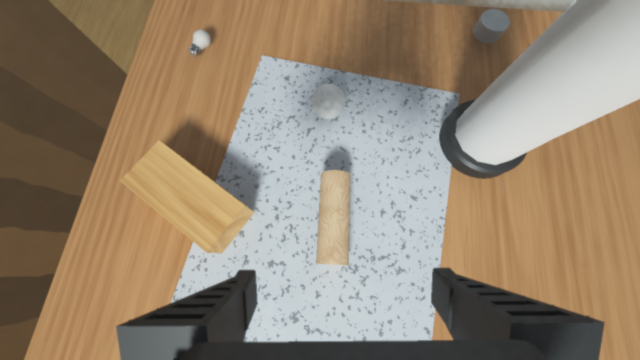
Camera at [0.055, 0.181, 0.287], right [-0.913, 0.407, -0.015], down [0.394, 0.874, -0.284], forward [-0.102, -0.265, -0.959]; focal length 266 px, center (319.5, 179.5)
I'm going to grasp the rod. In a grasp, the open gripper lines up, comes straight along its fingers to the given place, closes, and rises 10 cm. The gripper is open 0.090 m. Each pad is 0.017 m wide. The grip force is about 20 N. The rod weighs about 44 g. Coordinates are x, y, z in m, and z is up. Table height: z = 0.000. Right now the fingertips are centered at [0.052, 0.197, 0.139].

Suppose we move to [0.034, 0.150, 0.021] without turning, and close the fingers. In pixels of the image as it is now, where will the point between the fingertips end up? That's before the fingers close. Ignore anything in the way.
[330, 220]

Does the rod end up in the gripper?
Yes

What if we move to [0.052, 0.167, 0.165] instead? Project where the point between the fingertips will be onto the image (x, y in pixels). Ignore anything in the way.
[318, 226]

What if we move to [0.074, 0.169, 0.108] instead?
[290, 254]

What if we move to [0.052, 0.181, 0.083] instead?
[328, 256]

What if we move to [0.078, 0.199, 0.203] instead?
[275, 358]
